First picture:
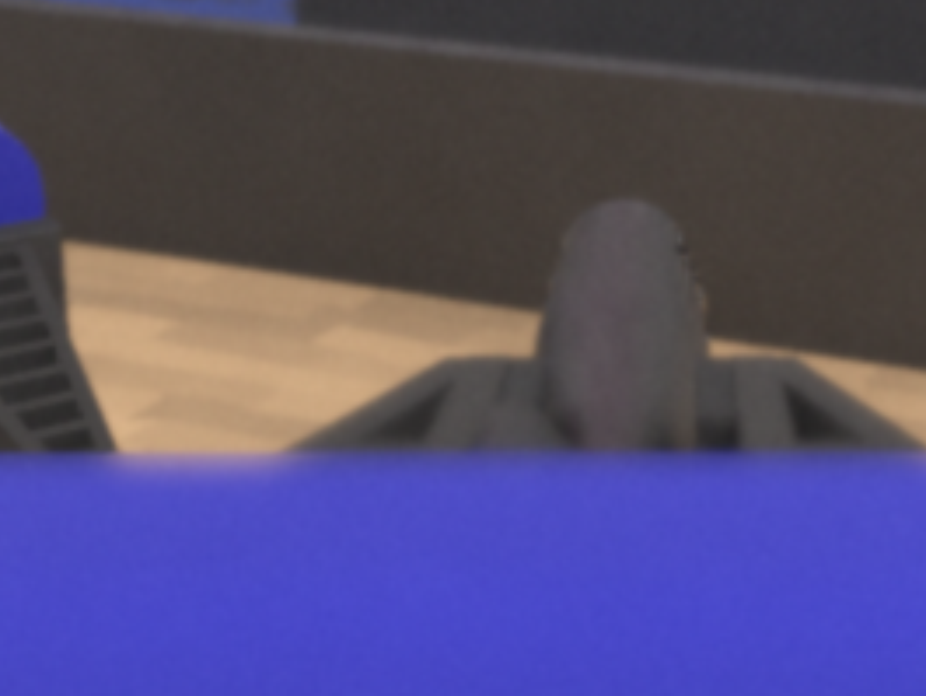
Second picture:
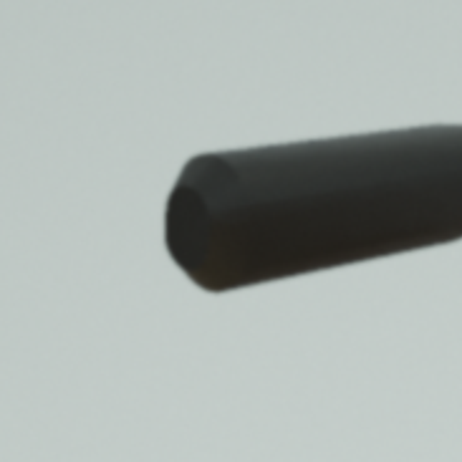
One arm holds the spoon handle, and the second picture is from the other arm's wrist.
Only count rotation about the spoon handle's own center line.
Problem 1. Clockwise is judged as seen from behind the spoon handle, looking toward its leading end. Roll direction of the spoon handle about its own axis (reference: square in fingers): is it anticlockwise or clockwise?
anticlockwise

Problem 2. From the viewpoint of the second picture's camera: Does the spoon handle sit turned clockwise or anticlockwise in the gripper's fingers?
clockwise

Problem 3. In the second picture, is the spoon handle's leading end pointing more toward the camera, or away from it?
toward

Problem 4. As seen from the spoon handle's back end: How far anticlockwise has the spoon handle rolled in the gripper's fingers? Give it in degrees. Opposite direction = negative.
20

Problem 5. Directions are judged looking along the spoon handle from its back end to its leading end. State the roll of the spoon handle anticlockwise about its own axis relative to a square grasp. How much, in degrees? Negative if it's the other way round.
20

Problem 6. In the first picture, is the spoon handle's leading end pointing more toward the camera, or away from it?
away
